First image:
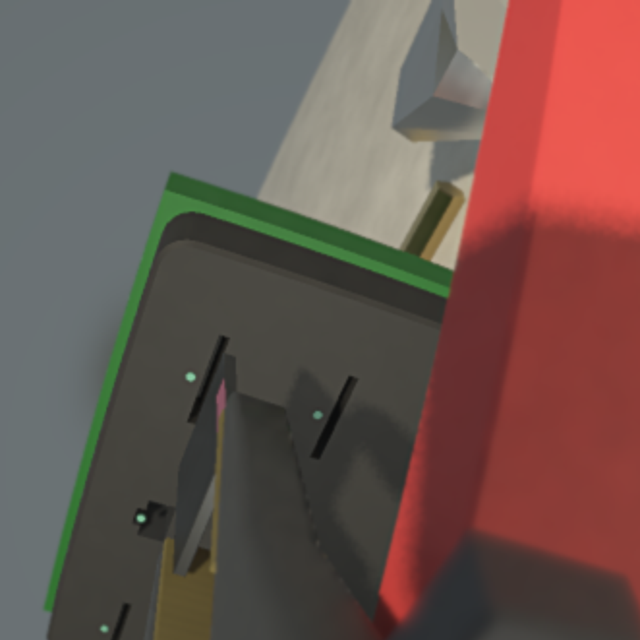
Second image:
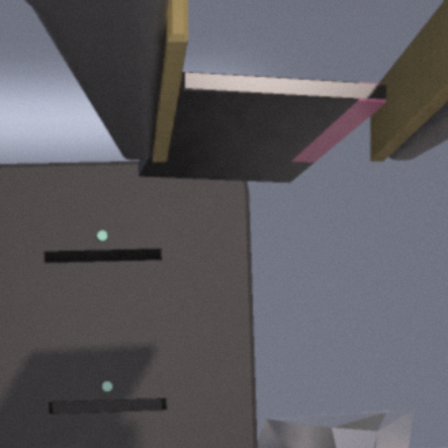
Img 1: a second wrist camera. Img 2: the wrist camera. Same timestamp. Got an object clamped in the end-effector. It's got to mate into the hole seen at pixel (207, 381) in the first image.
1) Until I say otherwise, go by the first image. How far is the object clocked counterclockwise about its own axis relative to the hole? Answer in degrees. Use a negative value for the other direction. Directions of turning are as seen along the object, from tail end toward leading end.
-2
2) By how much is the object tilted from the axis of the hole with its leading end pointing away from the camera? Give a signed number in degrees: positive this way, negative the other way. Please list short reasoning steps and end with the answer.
If it were straight, the object would be seen about 33° from end-on
It's seen about 27° from end-on
Its tail end leans 33 - 27 = 6° closer to the camera, so its leading end points farther from the camera
=> 6
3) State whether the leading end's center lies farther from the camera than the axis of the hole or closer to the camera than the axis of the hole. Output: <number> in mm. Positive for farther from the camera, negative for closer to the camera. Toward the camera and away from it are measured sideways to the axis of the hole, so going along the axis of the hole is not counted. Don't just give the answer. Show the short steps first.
Leading end at (205, 413), hole at (207, 381)
Gap along the axis ≈ 40.7 mm
Pushed straight in, it lands at (214, 311)
Its miss has a component of 69.8 px closer to the camera
Scale that way ≈ 3.95 px/mm
Offset = 69.8 / 3.95 = 17.7 mm
=> -17.7
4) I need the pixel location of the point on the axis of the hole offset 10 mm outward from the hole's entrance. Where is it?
(205, 404)
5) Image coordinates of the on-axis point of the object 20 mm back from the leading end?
(205, 471)
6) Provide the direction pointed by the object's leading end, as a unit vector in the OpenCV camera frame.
[-0.11, -0.51, 0.85]
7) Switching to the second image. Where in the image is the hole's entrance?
(103, 255)
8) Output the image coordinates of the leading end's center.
(214, 173)
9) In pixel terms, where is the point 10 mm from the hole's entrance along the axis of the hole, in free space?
(103, 245)
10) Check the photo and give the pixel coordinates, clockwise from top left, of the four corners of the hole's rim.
(43, 251), (161, 248), (162, 260), (44, 263)
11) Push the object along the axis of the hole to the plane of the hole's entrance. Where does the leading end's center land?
(184, 233)
